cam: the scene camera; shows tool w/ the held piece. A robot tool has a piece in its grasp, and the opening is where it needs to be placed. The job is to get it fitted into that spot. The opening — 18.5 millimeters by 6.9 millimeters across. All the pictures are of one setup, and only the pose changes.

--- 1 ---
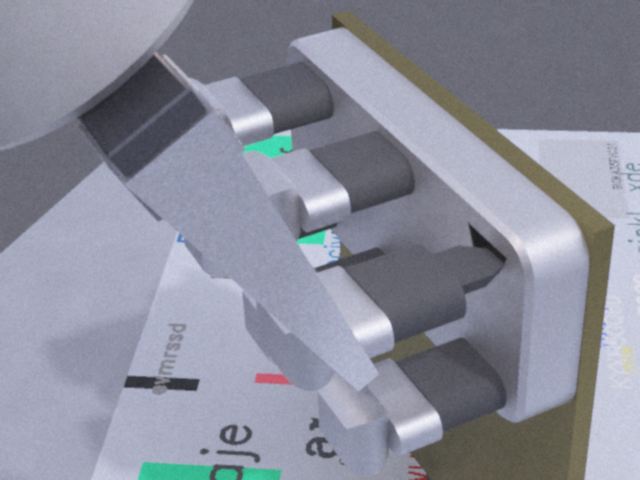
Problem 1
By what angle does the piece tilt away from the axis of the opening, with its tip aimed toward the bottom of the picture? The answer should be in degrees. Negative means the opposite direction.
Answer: 0
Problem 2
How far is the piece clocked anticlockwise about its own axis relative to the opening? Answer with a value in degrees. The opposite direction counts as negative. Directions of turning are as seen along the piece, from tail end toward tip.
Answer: 2
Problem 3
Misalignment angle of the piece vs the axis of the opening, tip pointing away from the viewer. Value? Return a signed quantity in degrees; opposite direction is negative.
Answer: 0
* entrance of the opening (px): (486, 250)
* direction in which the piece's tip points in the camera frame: [0.89, -0.29, 0.35]
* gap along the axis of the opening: 0.2 mm

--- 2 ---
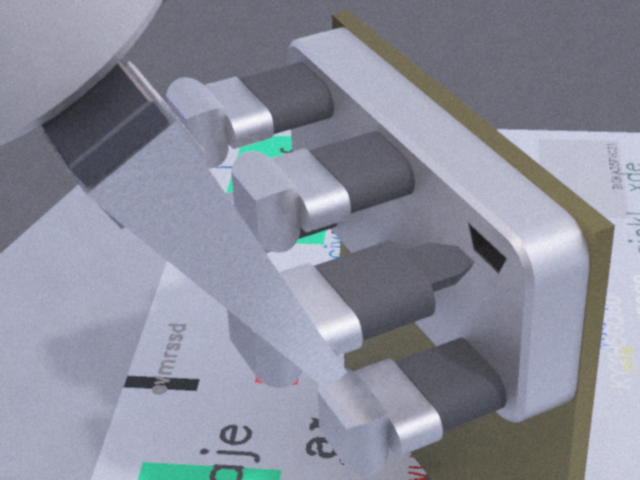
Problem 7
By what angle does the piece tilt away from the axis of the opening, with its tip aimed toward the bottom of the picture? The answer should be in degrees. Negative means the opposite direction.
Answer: 0
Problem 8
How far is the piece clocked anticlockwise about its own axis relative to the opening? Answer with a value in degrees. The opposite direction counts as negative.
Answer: 0
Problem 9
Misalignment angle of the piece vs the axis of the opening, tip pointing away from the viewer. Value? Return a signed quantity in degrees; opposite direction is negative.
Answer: 0
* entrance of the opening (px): (486, 250)
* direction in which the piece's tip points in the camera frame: [0.89, -0.29, 0.35]
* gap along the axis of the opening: 6.5 mm

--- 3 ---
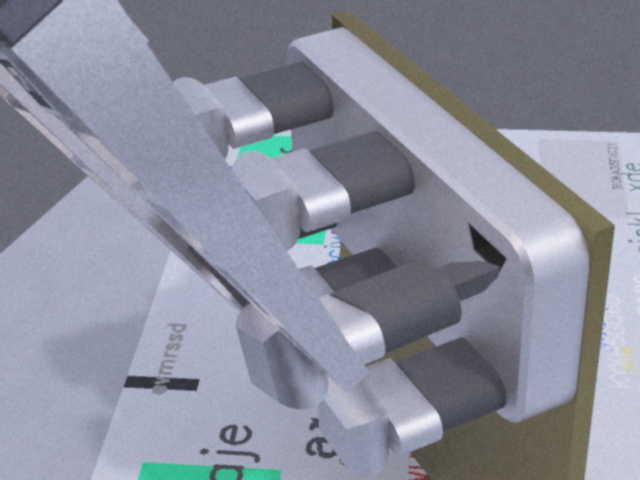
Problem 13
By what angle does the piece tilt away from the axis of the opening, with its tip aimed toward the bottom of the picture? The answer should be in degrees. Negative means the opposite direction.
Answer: -2
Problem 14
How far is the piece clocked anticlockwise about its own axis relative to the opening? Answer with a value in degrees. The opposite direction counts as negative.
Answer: 22
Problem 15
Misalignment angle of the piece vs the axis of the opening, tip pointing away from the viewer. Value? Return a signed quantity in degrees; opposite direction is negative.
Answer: 0
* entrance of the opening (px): (486, 250)
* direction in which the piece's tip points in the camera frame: [0.88, -0.33, 0.35]
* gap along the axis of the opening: 11.1 mm
